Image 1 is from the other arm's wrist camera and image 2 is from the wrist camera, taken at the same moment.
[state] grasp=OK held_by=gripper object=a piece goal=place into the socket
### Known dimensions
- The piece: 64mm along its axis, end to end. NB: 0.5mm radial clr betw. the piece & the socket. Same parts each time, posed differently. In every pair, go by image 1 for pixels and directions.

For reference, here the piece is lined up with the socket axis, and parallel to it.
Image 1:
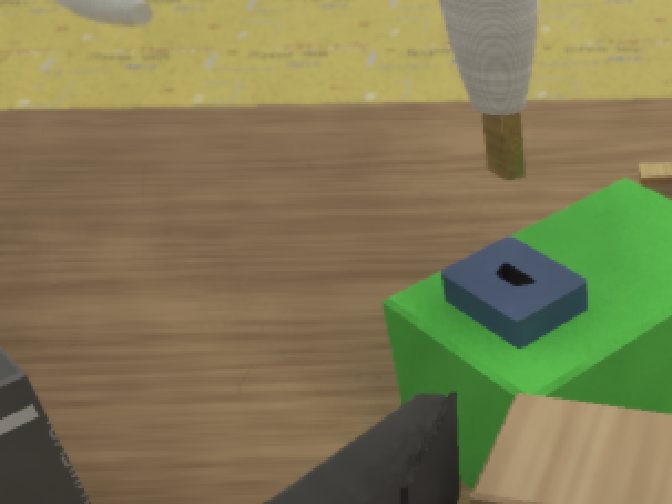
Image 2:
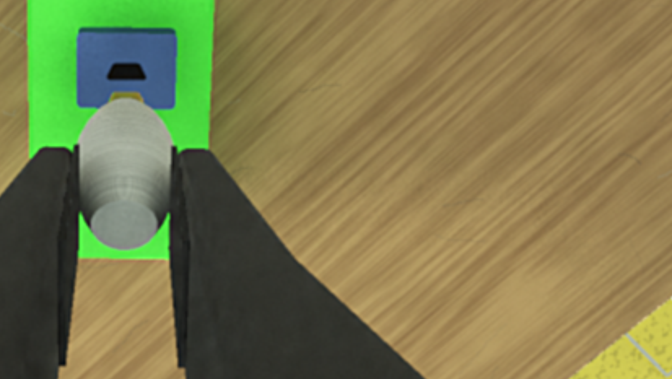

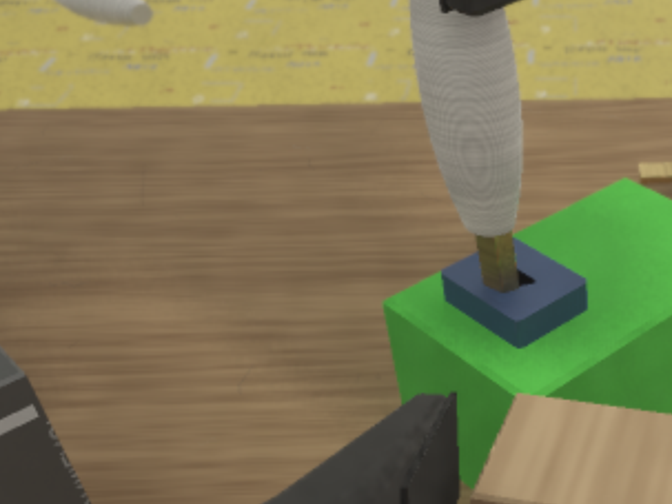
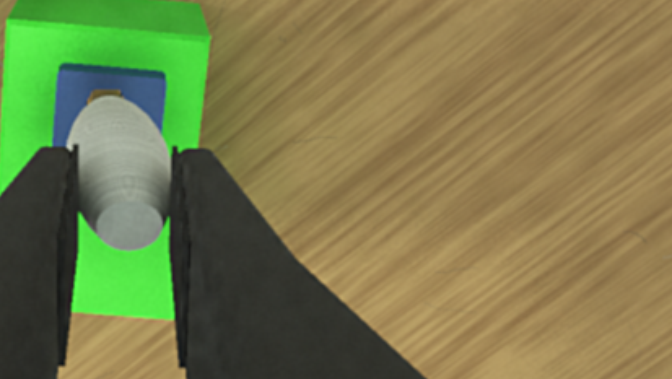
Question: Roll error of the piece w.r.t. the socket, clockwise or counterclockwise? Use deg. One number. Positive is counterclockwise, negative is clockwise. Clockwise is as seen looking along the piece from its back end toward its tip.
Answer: 4
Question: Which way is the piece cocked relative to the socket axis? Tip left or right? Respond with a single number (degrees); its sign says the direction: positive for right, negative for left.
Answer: 2
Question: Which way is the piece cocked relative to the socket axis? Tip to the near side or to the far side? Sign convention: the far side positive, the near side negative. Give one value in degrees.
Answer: -4
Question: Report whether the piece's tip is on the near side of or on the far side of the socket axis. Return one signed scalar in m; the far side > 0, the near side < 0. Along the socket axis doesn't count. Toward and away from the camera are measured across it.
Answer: -0.0033
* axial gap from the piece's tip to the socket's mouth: 0.0005 m

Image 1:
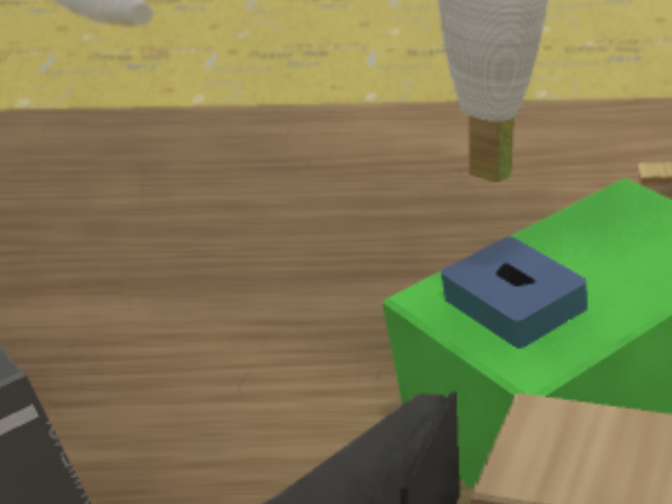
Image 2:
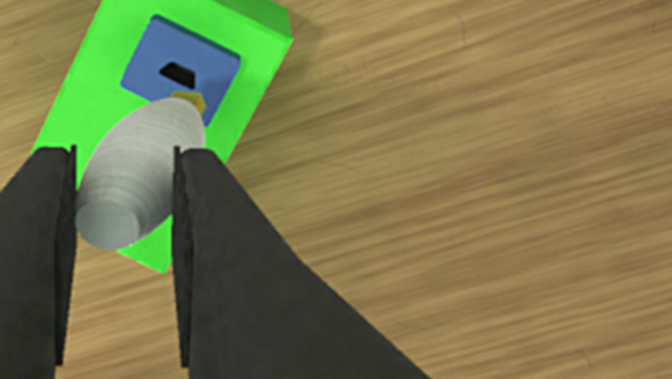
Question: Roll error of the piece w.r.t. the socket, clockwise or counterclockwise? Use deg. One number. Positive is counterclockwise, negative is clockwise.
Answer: 24
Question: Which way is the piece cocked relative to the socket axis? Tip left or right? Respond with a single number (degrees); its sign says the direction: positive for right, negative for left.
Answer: -7
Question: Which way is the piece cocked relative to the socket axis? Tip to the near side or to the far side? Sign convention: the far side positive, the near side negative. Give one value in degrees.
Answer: 3
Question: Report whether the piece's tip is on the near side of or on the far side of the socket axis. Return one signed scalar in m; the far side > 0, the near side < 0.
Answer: 0.0006
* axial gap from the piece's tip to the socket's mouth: 0.0211 m

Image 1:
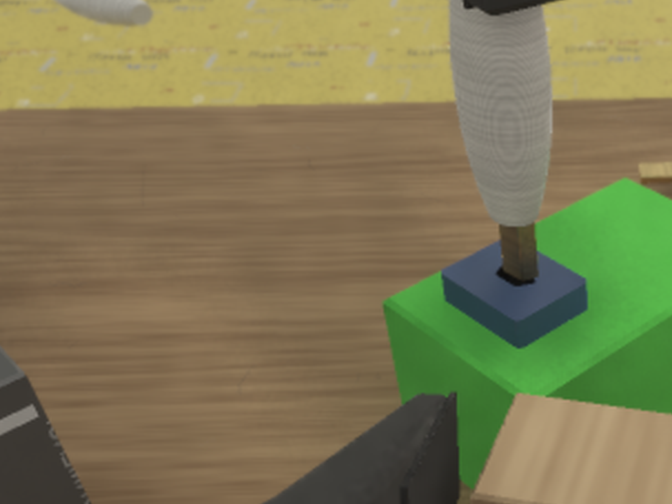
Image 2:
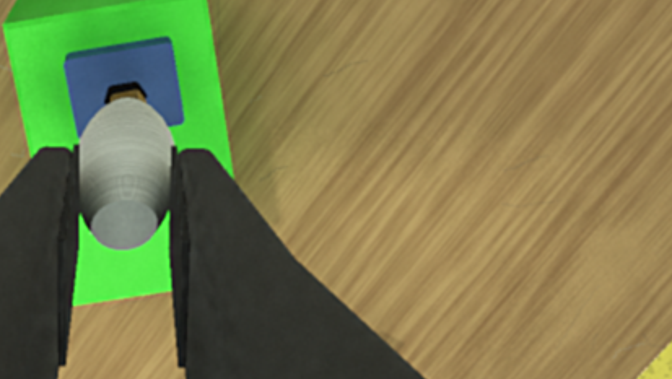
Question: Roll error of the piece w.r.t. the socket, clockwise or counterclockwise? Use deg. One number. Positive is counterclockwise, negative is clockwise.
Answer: 2
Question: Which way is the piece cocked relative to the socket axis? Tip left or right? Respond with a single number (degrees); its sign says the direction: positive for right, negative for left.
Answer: 0
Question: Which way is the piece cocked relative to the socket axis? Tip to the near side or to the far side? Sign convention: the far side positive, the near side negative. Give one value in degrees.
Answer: 0
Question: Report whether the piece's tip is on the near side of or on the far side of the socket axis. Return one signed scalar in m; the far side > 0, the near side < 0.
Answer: 0.0009
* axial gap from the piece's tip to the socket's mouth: 0.0001 m

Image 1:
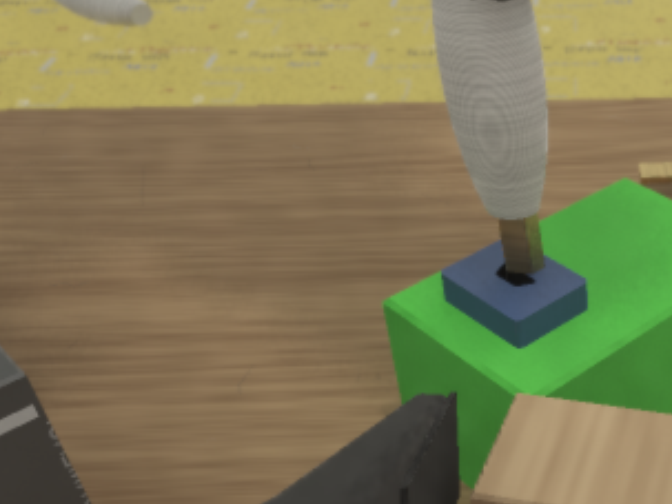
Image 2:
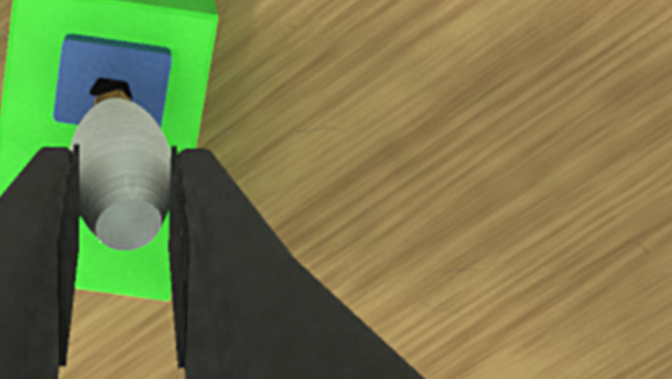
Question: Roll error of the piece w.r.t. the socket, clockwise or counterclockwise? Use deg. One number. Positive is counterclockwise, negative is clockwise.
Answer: 25
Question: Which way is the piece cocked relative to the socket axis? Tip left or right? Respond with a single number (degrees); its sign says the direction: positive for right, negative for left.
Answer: 4
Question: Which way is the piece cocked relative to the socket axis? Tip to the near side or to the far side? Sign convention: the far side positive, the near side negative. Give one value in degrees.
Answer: -4
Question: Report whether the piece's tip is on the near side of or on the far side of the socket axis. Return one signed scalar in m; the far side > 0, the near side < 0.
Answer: 0.0014
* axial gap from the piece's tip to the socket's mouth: 0.0005 m
